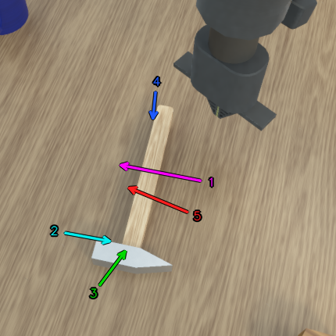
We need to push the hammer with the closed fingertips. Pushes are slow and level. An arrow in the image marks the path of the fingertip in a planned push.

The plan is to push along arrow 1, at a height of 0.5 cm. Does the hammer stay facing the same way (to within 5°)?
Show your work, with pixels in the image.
The push goes from (200, 180) to (120, 165).
In the image, it goes mostly left.
The center of mass is at (129, 246).
The push's line passes above the center of mass.
Pushing left, above the center of mass, turns it counterclockwise.
Answer: No.
